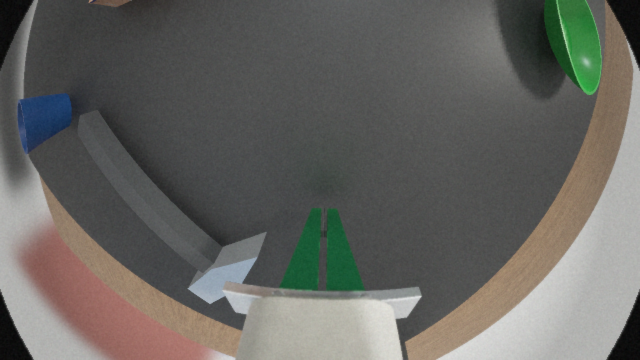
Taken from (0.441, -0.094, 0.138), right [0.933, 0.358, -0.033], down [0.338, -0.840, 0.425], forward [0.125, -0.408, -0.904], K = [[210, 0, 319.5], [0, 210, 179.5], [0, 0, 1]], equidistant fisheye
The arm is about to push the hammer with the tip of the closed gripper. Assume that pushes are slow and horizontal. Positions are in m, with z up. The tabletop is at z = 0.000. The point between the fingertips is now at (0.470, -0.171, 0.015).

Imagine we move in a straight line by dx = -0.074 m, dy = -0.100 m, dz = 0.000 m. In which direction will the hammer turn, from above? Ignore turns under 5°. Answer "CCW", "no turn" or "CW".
no turn
